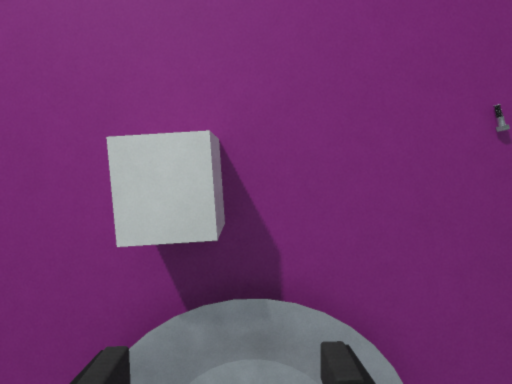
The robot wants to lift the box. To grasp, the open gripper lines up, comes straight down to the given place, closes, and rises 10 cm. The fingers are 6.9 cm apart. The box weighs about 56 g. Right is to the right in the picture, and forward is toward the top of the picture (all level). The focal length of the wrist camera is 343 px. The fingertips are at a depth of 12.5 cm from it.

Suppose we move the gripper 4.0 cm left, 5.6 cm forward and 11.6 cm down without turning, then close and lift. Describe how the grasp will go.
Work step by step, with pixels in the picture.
Open fingertips: (128, 189) and (229, 187)
Their height above the table: 2.2 cm
Way in: clear.
The fingers overlap it by 3.8 cm from their tips.
Width at the pads: 5.8 cm
Once gripped, the pads press on it head-on.
Weight: about 56 g
Center of mass: (174, 186), 0.2 cm horizontally from the middle of where it's gripped
The pads can hold that.
Answer: It's held firmly, and lifts cleanly.
